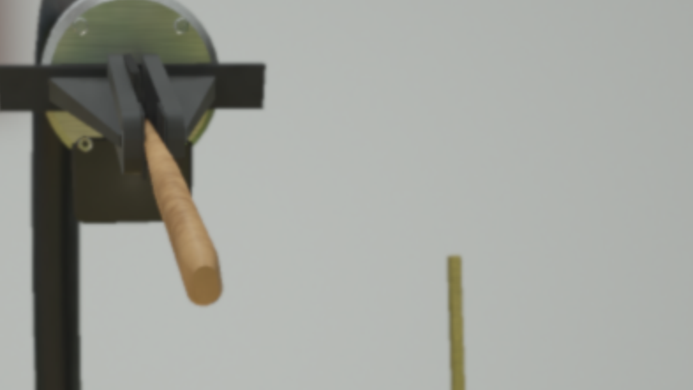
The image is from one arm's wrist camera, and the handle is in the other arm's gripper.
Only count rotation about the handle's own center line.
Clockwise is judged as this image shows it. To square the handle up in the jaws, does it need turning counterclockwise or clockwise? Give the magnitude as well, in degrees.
clockwise, 10 degrees

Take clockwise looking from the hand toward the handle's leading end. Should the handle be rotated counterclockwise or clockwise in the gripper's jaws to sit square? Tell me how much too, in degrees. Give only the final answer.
counterclockwise, 10 degrees

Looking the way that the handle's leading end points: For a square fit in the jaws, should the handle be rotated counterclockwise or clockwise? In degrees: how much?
counterclockwise, 10 degrees
